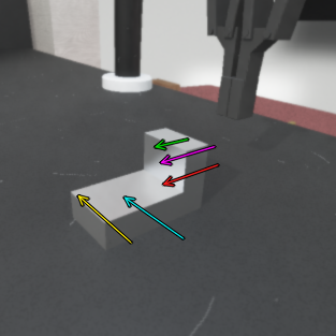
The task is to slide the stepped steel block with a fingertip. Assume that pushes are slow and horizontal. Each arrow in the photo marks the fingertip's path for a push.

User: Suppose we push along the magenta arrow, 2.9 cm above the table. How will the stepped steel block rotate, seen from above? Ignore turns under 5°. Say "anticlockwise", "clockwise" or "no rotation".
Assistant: no rotation
